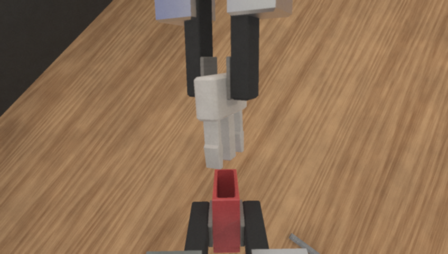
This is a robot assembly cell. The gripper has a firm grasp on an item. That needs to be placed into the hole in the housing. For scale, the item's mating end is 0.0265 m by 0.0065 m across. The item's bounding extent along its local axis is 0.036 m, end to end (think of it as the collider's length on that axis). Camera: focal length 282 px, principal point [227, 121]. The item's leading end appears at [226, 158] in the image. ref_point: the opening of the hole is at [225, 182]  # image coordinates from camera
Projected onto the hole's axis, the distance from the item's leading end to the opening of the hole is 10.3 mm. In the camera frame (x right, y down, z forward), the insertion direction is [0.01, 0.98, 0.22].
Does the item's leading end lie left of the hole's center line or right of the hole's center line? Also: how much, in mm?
0.5 mm right
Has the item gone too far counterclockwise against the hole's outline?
No
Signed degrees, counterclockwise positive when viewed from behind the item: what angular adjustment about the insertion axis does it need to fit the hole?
+27
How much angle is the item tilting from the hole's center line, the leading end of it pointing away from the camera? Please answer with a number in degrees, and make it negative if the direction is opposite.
0
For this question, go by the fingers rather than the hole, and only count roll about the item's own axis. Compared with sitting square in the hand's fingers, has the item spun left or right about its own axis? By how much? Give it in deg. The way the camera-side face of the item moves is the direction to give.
4° right
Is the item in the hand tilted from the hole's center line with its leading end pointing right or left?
Right
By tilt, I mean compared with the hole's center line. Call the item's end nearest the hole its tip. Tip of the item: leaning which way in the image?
Right
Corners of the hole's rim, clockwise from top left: [217, 170], [233, 169], [235, 197], [216, 197]
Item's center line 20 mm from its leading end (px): [224, 112]
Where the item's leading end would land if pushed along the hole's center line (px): [226, 180]
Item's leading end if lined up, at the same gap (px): [225, 159]
